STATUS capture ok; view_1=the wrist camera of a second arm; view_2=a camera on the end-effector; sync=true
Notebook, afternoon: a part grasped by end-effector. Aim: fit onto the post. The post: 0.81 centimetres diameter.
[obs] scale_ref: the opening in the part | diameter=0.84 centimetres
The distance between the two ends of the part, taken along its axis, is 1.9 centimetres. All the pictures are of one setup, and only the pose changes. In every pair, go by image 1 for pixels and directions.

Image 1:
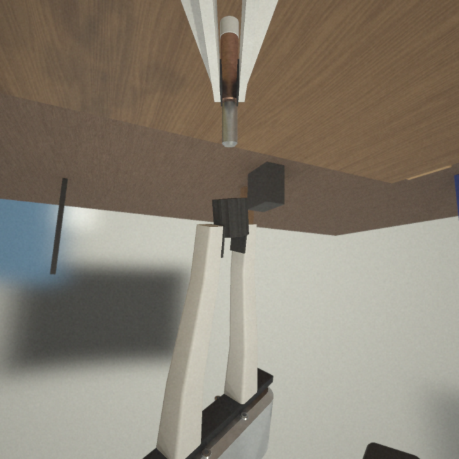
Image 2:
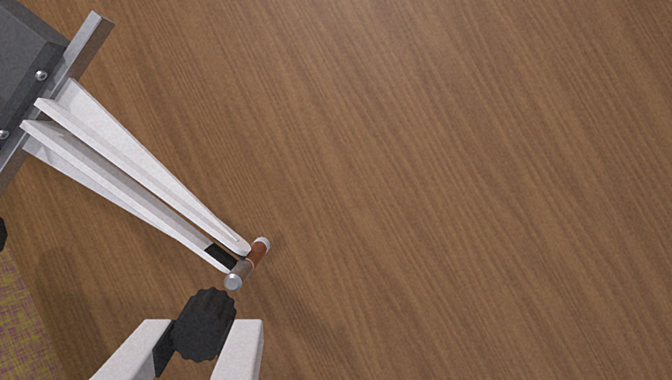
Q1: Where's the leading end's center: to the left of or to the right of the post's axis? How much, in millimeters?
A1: 0.0 mm
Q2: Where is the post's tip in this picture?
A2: [229, 145]
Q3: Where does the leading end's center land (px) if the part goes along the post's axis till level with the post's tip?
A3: [229, 145]

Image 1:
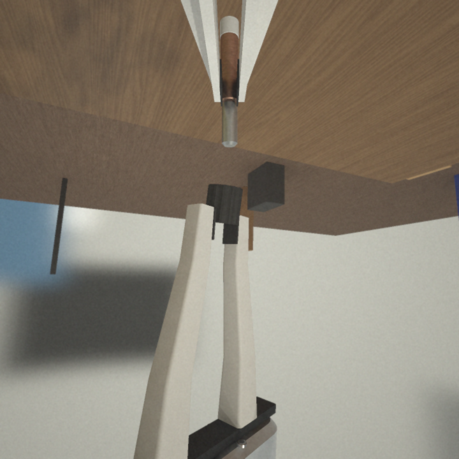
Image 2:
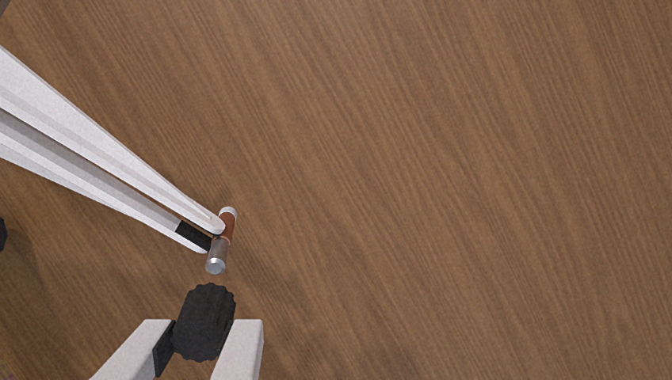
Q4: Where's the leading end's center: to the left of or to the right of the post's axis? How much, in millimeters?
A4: 2.1 mm left
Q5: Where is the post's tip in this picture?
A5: [229, 145]
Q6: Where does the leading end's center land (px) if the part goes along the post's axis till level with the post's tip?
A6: [225, 147]
